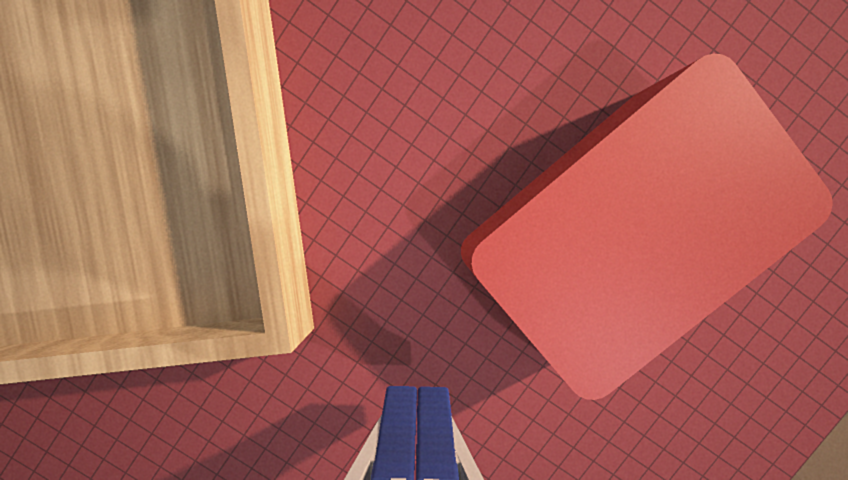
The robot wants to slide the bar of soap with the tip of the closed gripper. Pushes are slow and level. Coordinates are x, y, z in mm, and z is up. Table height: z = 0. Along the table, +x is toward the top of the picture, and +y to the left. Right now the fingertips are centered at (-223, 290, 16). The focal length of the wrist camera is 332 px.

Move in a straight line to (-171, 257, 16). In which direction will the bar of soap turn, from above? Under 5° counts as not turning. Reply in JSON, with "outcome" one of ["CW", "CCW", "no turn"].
{"outcome": "CW"}

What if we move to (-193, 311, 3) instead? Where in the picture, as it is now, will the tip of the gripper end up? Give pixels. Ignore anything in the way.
(353, 294)

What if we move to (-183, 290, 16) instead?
(416, 271)

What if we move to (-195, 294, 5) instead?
(402, 301)
